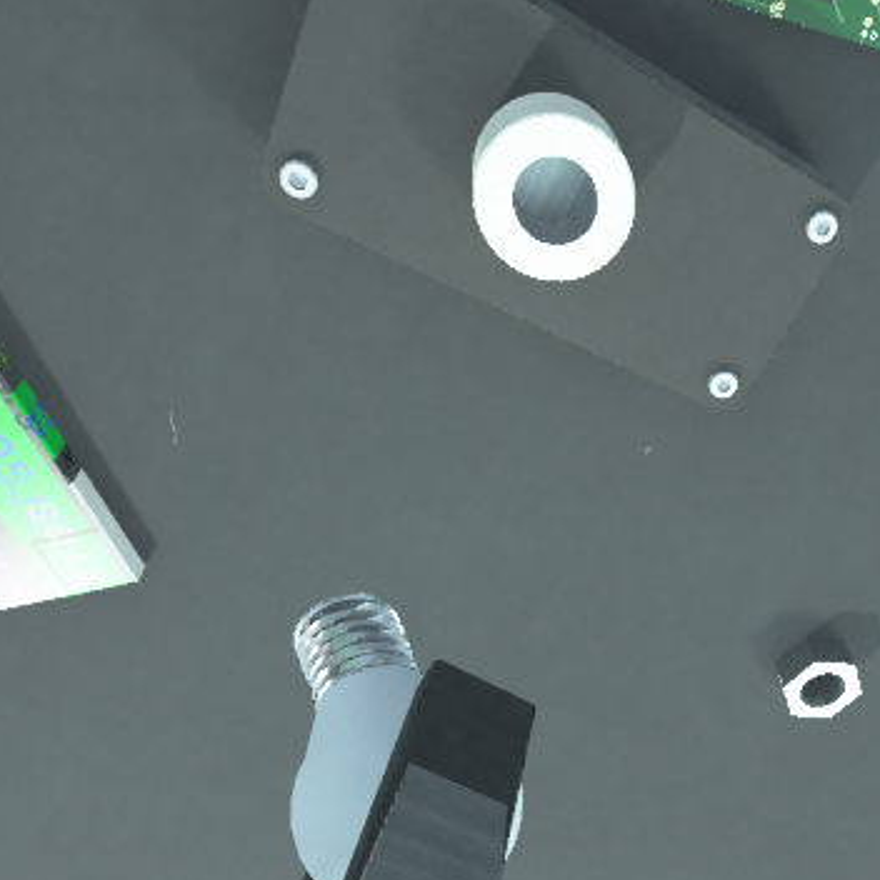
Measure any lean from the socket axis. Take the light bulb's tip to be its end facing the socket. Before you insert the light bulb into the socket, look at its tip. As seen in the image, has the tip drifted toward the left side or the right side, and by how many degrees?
The left side, 19 degrees

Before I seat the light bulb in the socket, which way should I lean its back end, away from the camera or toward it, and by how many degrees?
Toward the camera, by 8 degrees.

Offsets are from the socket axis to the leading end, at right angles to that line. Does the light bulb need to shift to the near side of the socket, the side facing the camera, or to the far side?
near

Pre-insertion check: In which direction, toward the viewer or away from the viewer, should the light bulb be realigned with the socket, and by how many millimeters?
Toward the viewer, 33.9 mm

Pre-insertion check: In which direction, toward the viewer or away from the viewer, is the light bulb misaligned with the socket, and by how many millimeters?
Away from the viewer, 33.9 mm

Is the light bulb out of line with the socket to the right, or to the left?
left
